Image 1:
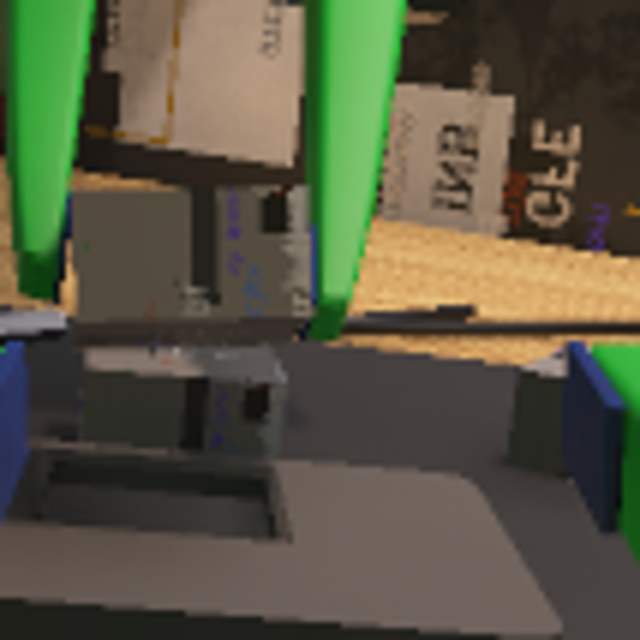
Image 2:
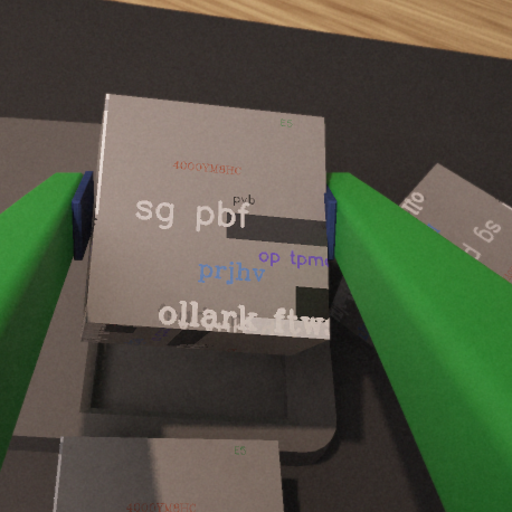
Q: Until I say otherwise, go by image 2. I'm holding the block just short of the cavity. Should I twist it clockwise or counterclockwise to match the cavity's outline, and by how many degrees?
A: Clockwise, 2 degrees.
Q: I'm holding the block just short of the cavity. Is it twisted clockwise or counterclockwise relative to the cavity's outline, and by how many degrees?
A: Counterclockwise, 2 degrees.
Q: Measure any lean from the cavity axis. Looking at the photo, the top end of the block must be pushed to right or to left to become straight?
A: left
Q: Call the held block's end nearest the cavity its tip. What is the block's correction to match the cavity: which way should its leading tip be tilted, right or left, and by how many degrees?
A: Right, 8 degrees
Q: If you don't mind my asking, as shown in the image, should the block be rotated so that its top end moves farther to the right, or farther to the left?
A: Its top end should move 8° farther to the left.
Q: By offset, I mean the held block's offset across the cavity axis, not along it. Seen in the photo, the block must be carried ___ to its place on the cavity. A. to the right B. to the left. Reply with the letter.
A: A
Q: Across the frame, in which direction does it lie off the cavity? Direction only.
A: left
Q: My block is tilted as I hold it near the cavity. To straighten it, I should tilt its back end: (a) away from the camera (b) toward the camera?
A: a
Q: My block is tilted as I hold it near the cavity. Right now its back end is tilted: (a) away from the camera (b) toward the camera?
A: b
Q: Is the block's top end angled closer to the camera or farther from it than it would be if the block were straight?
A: It's angled closer to the camera.
